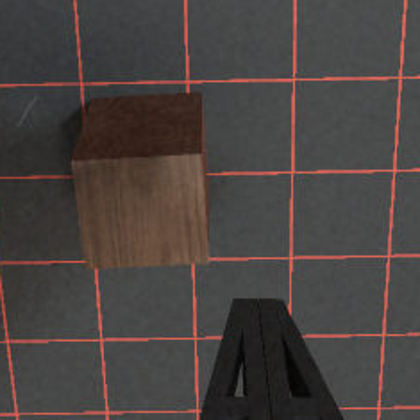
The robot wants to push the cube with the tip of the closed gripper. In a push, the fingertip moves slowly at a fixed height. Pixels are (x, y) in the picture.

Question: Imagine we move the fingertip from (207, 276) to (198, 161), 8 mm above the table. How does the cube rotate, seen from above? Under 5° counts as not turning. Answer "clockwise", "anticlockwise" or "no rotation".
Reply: anticlockwise
